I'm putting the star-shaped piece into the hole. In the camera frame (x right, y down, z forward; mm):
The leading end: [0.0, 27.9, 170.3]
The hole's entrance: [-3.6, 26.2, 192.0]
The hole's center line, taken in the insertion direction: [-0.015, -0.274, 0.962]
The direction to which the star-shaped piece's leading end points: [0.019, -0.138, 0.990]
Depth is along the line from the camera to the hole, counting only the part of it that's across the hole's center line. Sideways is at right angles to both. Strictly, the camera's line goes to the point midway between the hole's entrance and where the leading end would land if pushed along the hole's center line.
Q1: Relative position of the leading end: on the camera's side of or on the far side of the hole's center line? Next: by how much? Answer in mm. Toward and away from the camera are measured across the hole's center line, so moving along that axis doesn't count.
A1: camera's side, 4.2 mm
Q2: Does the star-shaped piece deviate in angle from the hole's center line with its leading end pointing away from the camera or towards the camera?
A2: away
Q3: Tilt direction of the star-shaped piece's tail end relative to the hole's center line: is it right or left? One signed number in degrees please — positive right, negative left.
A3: -2
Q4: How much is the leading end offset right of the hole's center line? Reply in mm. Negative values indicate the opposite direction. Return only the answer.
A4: 3.3
